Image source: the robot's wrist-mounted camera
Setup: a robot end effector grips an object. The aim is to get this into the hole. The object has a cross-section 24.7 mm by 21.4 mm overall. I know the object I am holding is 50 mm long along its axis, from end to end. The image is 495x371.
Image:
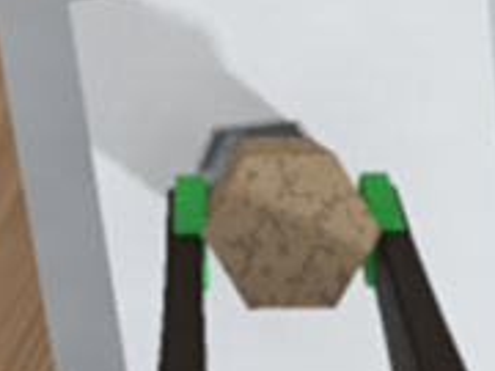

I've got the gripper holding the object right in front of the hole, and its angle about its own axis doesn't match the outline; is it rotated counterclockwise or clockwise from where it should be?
It's rotated 6.9° clockwise from where it should be.

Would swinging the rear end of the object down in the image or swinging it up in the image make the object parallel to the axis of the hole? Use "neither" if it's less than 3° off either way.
neither

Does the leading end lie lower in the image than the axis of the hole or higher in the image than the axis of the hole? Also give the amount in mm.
0 mm

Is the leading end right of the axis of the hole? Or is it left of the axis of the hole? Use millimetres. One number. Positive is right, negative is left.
2

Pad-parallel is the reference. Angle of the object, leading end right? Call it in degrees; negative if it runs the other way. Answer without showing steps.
2.4

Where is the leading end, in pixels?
[276, 197]

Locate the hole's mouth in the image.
[263, 195]

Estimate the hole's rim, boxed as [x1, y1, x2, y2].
[189, 122, 338, 266]

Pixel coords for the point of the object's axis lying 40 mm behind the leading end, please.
[287, 224]

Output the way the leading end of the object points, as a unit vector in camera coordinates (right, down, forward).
[-0.03, -0.19, 0.98]

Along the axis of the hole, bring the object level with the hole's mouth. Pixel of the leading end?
[276, 197]
